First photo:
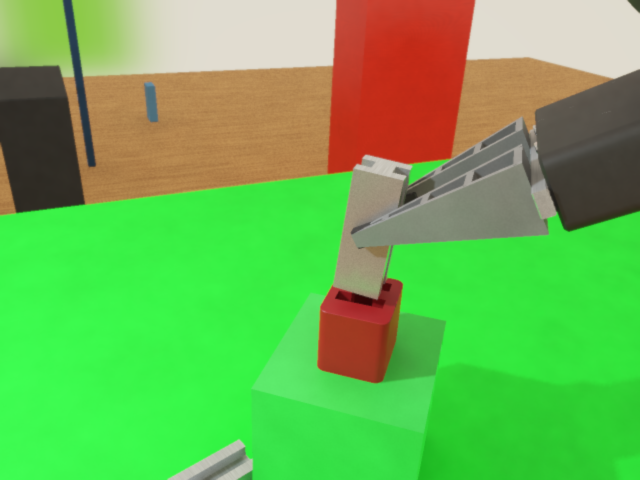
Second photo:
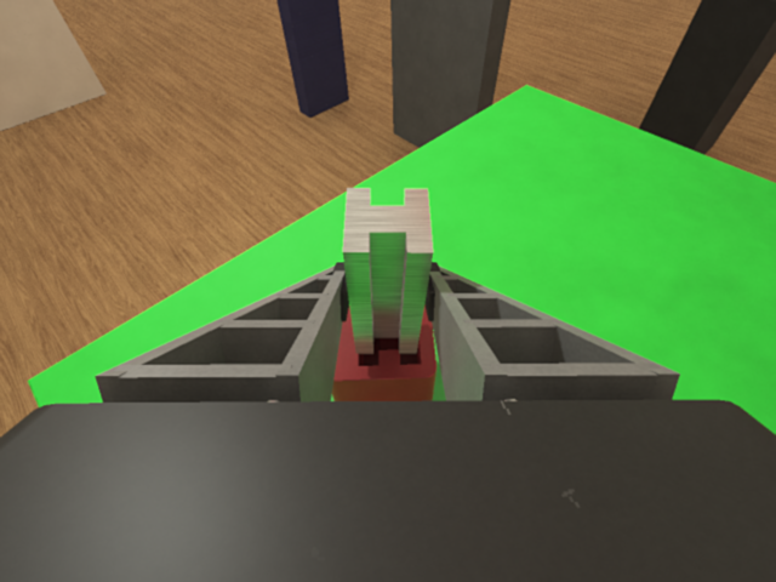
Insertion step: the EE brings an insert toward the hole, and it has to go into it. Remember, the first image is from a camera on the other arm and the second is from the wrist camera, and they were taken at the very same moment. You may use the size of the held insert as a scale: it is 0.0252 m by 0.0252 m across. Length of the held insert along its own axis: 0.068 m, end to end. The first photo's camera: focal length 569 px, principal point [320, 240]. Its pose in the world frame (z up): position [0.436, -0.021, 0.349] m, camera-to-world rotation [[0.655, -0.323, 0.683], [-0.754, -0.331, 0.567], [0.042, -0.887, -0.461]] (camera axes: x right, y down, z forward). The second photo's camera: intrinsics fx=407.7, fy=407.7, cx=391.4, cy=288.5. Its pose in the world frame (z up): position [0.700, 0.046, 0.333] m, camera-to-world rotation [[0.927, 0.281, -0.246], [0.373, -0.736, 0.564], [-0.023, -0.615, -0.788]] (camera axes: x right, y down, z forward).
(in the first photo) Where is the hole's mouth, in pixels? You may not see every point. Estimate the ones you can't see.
[364, 291]

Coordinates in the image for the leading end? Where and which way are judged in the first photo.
[360, 282]

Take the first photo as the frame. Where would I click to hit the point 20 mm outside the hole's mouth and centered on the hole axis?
[367, 260]

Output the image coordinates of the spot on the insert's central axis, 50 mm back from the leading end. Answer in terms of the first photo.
[377, 200]

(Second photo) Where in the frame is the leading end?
[386, 326]

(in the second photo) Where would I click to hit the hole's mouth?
[388, 337]

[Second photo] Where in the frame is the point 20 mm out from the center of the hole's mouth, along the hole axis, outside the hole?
[387, 312]

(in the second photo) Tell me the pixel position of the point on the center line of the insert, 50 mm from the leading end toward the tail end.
[387, 256]

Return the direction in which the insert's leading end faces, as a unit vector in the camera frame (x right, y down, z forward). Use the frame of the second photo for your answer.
[-0.02, 0.54, 0.84]

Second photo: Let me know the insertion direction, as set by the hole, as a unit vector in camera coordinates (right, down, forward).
[0.02, 0.62, 0.79]

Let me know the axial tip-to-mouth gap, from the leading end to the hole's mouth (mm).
5.8 mm

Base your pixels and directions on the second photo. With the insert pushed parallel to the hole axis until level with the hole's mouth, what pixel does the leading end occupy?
[386, 333]

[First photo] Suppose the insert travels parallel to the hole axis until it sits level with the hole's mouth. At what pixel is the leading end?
[360, 291]

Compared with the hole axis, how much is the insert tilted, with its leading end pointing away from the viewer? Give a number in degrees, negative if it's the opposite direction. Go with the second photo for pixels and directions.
+5

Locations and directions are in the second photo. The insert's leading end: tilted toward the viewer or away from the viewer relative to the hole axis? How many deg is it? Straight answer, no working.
Away, 5°

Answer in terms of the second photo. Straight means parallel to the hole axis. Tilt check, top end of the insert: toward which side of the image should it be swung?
Left

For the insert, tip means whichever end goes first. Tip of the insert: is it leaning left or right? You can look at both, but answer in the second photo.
Left.

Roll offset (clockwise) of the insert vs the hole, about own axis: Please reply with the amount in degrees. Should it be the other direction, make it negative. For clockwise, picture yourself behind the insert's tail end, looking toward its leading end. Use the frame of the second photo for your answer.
+1

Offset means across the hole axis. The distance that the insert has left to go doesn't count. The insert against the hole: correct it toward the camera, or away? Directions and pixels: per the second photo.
toward the camera

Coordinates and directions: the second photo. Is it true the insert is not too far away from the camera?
No

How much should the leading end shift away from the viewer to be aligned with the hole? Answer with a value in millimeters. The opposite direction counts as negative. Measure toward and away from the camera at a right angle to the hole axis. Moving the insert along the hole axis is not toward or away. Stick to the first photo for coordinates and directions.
+0.6
